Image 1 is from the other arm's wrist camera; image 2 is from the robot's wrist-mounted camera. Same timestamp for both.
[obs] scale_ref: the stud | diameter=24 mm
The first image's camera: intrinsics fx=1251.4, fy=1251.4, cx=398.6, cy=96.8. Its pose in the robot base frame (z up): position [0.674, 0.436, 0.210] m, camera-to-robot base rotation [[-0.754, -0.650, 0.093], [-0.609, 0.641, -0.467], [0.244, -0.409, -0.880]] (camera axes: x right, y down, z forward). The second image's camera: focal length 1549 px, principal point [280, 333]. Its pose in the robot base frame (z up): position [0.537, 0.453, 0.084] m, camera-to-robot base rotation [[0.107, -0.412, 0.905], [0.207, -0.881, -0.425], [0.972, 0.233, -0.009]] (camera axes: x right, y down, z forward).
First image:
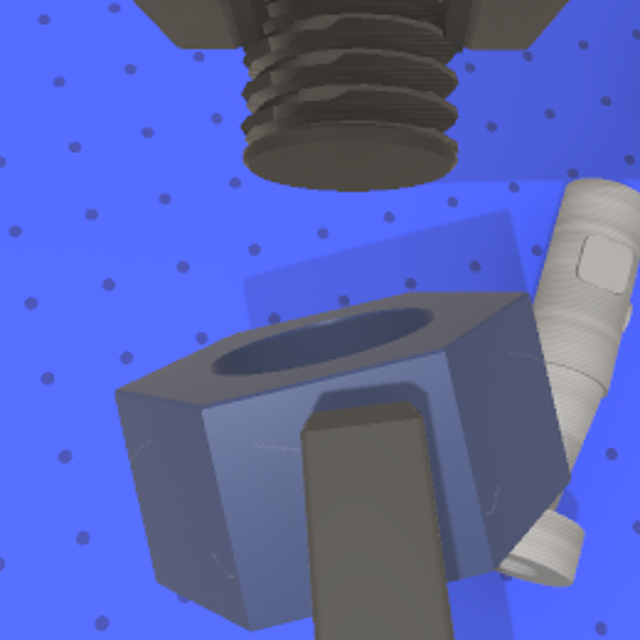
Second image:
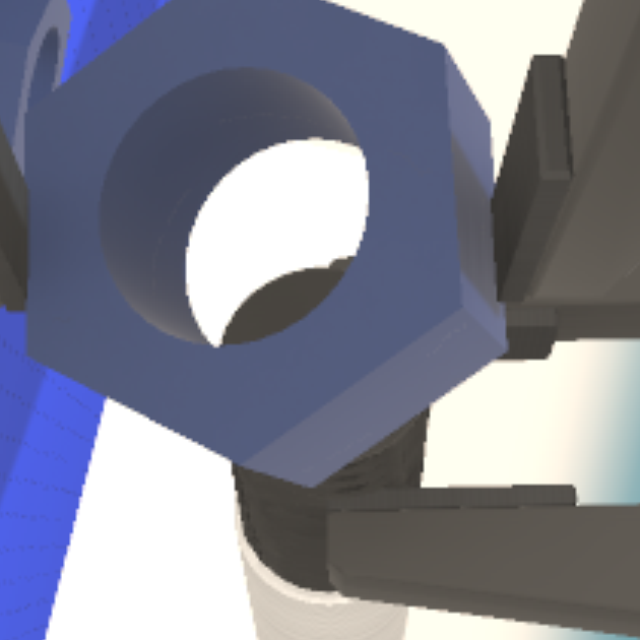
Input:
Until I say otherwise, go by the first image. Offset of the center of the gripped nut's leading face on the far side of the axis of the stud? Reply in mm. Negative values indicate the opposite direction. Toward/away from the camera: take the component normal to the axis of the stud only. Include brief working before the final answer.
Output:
The first image: leading end at [323, 339], stud at [350, 168]
The second image: leading end at [302, 259], stud at [324, 359]
Let g be the gap along the axis, d the offset away from the first image's camera, and s the offset to the right in the first image
s ≈ -2.6 mm
In the first image it looks 17.9 mm out along the axis: 0.97 g + 0.25 d = 17.9
In the second image it looks -2.0 mm across the axis (right is positive): -1.0 d - 0.03 s = -2.0
Solving: g = 17.9 mm, d = 2.1 mm
Final answer: 2.1

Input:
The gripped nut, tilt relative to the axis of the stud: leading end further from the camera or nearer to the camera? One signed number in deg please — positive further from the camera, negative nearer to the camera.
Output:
-17

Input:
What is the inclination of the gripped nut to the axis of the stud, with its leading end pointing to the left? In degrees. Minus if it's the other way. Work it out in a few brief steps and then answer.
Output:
Leading end at [323, 339]
10 mm back along its center line: [344, 433]
If it were straight, that would be at [321, 439]
The difference has a component of 22.6 px to the right
At about 9.71 px/mm, that's 22.6 / 9.71 = 2.3 mm
Its tail end leans asin(2.3 / 10) = 13° that way, so its leading end points to the left
Final answer: 13

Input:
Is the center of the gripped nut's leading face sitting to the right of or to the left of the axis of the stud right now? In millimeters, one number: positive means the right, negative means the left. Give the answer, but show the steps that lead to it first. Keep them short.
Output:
Leading end at [323, 339], stud at [350, 168]
Gap along the axis ≈ 17.9 mm
Pushed straight on, it lands at [326, 172]
Its miss has a component of 24.0 px to the left
Scale that way ≈ 9.27 px/mm
Offset = 24.0 / 9.27 = 2.6 mm
Final answer: -2.6
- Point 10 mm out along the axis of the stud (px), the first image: [349, 260]
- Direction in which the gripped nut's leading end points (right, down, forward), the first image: [-0.22, -0.98, 0.01]
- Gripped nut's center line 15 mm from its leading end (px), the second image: [250, 220]
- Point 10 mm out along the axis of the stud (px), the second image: [324, 319]
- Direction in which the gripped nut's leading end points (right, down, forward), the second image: [0.31, 0.18, 0.93]
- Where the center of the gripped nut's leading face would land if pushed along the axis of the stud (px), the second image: [305, 337]

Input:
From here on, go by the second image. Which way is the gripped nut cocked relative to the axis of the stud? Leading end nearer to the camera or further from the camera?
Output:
Further

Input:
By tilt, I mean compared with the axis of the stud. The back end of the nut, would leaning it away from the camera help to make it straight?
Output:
Yes
